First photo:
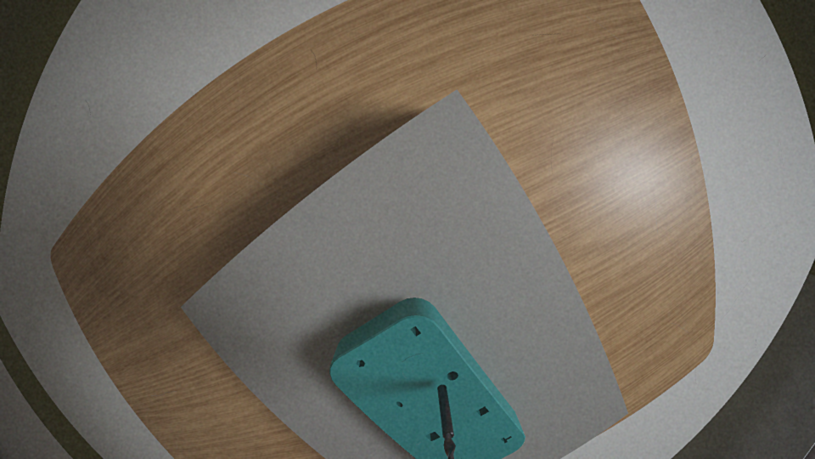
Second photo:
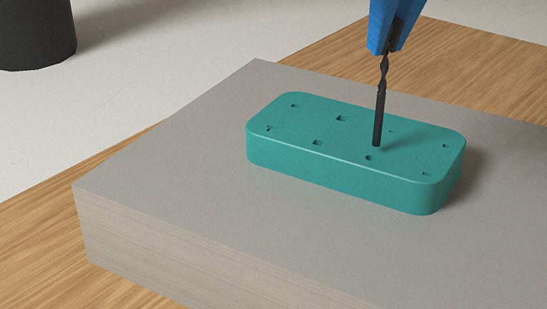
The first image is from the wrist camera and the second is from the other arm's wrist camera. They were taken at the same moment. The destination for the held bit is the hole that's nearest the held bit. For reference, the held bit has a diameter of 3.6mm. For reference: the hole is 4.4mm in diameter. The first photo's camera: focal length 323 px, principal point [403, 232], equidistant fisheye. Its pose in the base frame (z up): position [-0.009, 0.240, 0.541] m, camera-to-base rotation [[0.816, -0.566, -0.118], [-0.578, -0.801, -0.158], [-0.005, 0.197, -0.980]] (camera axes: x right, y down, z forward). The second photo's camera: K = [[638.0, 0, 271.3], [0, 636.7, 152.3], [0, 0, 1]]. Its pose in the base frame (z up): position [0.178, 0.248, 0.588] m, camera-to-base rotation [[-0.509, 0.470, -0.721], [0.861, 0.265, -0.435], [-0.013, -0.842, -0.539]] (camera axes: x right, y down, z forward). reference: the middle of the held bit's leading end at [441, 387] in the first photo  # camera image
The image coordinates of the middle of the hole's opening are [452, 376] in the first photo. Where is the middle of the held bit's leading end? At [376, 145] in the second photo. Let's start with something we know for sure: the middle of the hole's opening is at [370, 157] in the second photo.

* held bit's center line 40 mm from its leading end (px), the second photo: [385, 59]
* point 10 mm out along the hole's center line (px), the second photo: [372, 137]
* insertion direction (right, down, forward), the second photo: [0.01, 0.84, 0.54]
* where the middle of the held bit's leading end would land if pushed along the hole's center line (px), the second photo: [375, 152]
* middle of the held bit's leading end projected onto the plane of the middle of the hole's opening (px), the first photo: [441, 382]
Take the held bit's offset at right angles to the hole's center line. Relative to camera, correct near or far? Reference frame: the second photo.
Near
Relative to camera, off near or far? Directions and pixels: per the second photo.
Far
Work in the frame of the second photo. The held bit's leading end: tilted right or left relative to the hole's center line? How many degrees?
left, 1°
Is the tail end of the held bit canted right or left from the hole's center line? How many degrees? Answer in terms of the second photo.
right, 1°
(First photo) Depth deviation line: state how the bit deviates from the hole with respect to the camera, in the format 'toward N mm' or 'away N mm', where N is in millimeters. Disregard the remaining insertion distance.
away 2.0 mm
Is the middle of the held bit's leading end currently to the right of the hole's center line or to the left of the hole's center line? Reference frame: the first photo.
left
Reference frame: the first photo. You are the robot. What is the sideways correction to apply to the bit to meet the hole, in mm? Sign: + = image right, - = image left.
+4.8 mm
